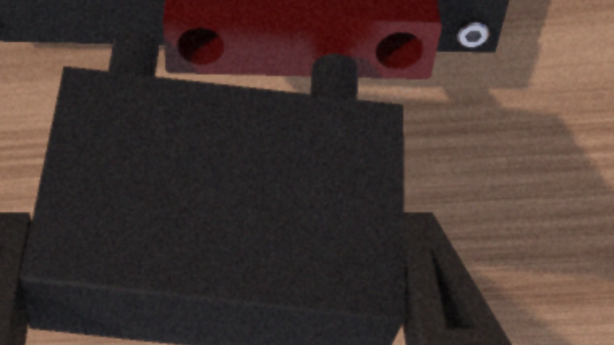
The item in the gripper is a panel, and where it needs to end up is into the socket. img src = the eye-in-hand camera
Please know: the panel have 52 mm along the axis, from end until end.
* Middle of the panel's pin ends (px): (235, 55)
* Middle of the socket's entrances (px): (299, 48)
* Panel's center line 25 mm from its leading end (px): (224, 174)
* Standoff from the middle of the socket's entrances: 2.2 mm
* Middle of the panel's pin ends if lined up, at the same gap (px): (300, 57)
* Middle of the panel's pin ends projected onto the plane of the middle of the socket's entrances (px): (236, 47)
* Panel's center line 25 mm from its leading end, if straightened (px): (232, 161)
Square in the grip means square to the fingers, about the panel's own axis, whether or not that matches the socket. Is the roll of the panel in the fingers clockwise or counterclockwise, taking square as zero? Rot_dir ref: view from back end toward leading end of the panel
Clockwise
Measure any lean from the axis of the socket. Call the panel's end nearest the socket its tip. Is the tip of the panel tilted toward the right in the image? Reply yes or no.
yes
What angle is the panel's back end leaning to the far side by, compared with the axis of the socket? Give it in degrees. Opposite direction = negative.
7
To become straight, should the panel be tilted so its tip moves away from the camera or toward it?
It should be tilted so its tip moves away from the camera.
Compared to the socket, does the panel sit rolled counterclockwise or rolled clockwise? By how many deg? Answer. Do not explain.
Clockwise, 5°
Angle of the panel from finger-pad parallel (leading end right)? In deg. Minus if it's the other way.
5
